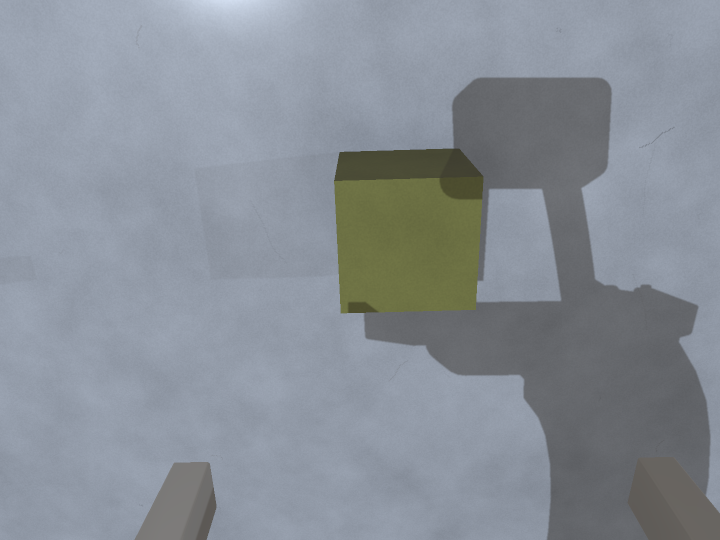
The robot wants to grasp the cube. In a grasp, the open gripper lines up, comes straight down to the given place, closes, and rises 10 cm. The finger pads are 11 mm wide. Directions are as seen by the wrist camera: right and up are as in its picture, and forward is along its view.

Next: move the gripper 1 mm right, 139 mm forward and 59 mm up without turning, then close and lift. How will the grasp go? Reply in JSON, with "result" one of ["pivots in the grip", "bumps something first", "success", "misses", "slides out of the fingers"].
{"result": "success"}

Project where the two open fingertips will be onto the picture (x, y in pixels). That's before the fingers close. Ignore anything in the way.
[301, 225] and [475, 222]
